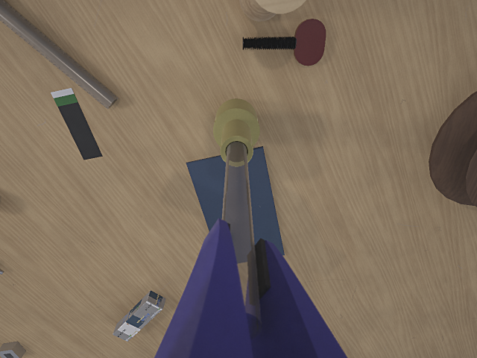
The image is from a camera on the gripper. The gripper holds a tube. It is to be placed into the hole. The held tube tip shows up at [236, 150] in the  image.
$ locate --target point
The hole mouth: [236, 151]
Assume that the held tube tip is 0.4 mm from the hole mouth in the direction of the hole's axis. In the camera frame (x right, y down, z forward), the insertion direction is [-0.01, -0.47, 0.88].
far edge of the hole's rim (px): [236, 162]
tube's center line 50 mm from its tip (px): [237, 199]
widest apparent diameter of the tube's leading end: 20 px
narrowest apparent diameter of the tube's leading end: 18 px
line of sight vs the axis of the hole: 22.5°
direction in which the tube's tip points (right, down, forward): [-0.01, -0.47, 0.88]
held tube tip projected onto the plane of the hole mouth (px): [236, 150]
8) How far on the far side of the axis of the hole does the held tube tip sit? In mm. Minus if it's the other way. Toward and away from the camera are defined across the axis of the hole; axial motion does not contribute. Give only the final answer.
-0.7
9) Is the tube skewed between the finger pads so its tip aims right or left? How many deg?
0.0°
